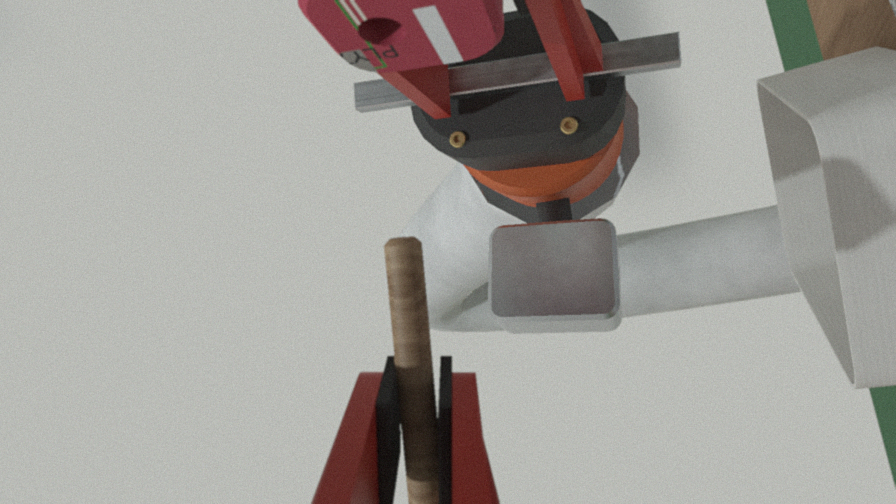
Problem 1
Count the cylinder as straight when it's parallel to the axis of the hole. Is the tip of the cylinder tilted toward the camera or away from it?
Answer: toward

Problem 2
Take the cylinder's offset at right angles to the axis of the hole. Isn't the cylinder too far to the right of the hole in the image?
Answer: Yes

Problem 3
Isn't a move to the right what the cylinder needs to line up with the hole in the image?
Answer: No

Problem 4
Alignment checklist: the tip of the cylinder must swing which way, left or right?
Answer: right

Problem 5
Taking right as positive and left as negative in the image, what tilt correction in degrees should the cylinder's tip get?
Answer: 6.8°

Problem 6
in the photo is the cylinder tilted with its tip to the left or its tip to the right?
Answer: left

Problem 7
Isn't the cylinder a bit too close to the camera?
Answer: No

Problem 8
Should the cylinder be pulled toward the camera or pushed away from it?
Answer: pulled
